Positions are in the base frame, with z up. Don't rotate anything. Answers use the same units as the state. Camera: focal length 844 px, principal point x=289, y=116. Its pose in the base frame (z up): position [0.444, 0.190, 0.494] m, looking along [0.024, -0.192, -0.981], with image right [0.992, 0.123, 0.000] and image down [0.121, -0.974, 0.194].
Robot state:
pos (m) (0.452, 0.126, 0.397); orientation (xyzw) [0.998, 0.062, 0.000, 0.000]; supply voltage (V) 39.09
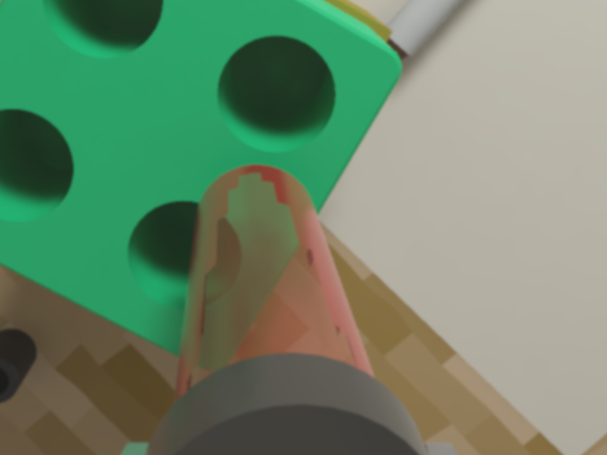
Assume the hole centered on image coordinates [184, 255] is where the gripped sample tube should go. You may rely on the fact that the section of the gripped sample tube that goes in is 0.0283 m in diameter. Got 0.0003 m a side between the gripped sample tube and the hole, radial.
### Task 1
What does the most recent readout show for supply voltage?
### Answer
39.09 V
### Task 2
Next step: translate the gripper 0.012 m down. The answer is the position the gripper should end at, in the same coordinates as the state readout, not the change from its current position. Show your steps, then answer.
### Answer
Now at (0.452, 0.126, 0.397)
Move by (0.000, 0.000, -0.012)
x: 0.452 + 0.000 = 0.452
y: 0.126 + 0.000 = 0.126
z: 0.397 - 0.012 = 0.385
Final answer: (0.452, 0.126, 0.385)
